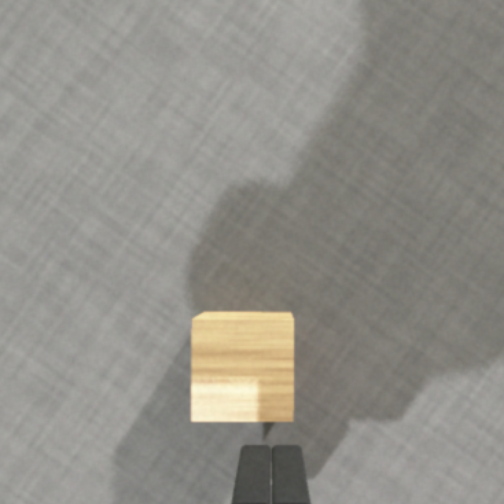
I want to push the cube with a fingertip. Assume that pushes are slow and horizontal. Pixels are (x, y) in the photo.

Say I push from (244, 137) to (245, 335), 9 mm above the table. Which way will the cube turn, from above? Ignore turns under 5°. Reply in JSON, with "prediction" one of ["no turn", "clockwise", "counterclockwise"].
{"prediction": "no turn"}
